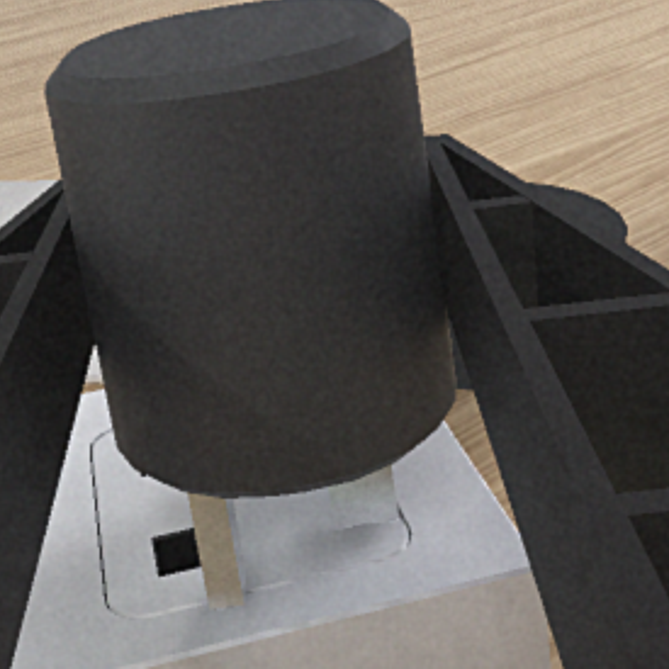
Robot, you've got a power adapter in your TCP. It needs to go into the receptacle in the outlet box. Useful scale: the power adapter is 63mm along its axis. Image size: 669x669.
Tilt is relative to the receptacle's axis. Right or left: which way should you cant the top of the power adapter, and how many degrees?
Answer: Right, 1.6 degrees
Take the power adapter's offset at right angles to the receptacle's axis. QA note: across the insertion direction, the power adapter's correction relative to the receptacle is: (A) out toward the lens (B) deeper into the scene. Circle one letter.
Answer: B
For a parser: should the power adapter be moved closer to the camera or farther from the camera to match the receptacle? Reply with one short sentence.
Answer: It should be moved farther from the camera.
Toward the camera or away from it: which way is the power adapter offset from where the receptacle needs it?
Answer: Toward
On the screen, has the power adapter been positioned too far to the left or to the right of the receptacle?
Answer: It has been positioned too far to the right.
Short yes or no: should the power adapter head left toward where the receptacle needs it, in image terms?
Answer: Yes
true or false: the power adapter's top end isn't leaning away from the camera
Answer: false
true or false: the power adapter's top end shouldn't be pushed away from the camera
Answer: true
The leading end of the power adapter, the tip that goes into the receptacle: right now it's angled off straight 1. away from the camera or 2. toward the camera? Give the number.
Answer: 2
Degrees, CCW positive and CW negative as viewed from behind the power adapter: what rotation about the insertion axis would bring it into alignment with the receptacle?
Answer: 11.2°
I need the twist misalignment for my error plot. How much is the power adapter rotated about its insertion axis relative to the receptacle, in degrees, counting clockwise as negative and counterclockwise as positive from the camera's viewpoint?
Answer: -11.2°
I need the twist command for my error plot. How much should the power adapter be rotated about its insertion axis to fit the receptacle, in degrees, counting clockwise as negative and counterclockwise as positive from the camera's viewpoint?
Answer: 11.2°
